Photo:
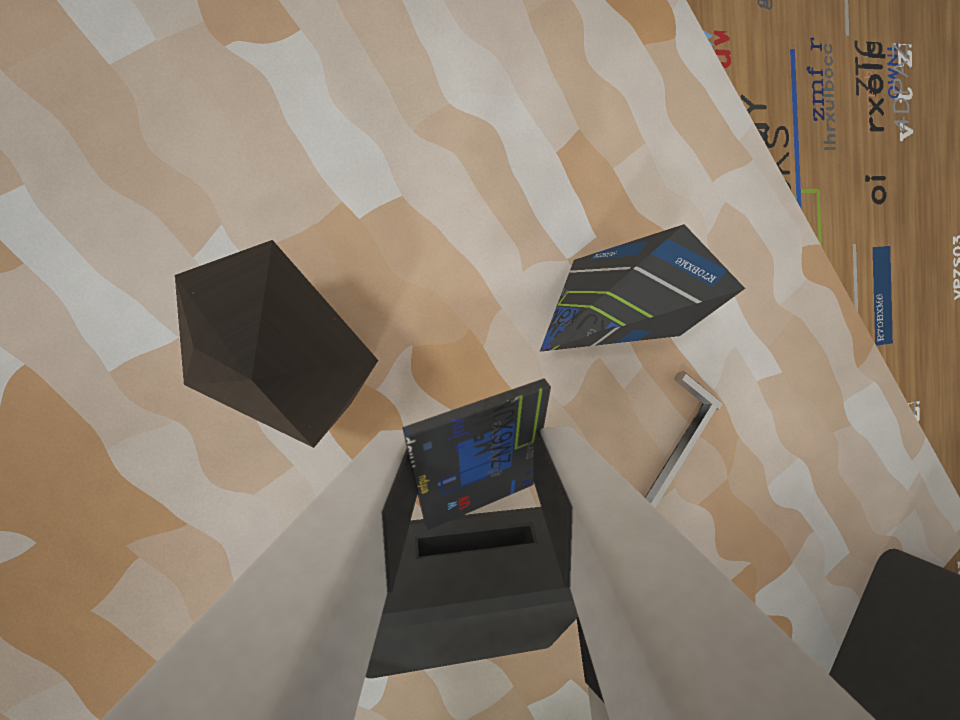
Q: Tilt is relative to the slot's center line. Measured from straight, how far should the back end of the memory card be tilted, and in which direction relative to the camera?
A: 2°, away from the camera
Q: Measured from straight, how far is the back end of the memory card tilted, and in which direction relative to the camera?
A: 2°, toward the camera
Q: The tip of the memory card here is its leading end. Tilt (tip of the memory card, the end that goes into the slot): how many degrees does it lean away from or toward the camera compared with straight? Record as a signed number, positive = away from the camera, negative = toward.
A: 2°
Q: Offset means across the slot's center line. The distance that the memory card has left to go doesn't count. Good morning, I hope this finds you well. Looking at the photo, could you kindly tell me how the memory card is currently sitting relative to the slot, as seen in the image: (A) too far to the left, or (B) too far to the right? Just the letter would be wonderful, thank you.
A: A
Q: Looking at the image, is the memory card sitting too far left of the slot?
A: Yes
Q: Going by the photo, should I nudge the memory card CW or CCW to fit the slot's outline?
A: Nudge it 15° CW.
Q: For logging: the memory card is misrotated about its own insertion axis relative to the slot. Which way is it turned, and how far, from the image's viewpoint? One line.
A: counterclockwise 15 degrees
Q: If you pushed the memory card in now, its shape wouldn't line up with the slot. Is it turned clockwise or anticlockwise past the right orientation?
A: It's turned anticlockwise past it.
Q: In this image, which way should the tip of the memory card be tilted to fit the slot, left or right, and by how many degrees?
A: Left, 6 degrees
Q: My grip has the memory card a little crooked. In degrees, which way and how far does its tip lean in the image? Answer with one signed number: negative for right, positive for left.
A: -6°
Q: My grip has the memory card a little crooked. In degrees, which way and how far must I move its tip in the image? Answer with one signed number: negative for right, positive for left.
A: 6°
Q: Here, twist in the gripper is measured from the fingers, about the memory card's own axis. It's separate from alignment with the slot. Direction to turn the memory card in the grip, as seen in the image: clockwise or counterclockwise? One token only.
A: clockwise
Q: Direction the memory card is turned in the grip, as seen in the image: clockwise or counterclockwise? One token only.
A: counterclockwise
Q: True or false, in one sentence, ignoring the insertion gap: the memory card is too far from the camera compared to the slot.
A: True, it is too far from the camera.
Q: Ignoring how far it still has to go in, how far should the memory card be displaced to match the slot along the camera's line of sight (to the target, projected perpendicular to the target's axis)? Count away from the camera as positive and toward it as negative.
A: -3 mm
